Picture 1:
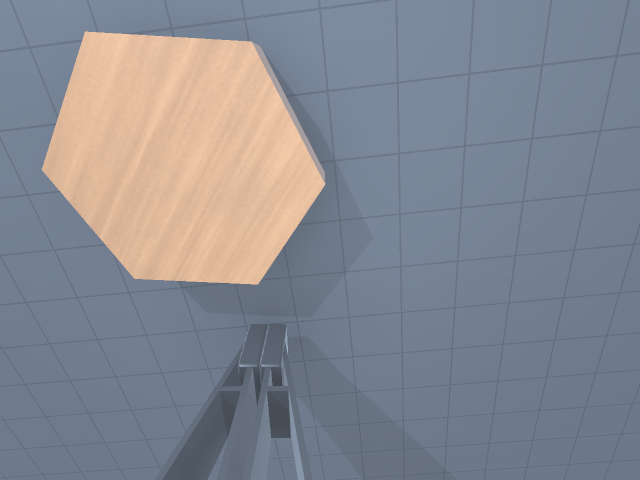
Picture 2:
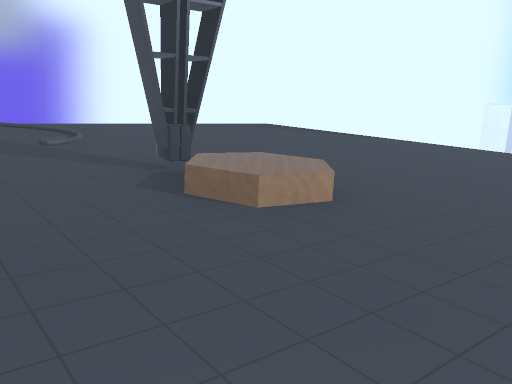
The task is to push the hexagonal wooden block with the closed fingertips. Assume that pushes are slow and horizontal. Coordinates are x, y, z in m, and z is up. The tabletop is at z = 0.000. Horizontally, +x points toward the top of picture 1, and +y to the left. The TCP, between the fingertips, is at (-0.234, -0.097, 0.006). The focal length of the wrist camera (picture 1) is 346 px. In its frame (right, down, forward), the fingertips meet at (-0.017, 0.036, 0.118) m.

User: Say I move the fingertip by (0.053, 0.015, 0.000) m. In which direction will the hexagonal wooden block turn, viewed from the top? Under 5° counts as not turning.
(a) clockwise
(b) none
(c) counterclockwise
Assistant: b

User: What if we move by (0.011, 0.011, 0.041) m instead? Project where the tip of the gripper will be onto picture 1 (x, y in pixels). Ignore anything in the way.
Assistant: (193, 437)
